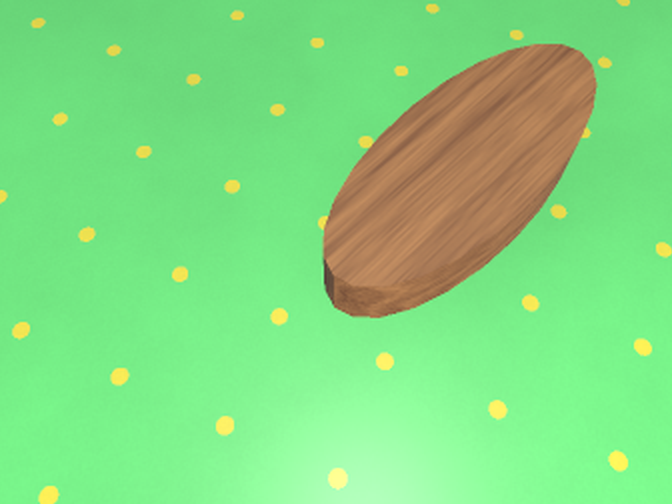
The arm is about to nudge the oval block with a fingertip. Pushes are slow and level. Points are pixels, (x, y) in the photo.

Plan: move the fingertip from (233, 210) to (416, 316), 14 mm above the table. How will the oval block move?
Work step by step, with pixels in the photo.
In the photo, it goes mostly right.
The center of mass is at (463, 172). Projected to the push's height, it's at (465, 164).
The push's line passes below the center of mass.
Pushing right, below the center of mass, turns it counterclockwise.
Answer: It slides, and turns counterclockwise by about 25° (seen from above).
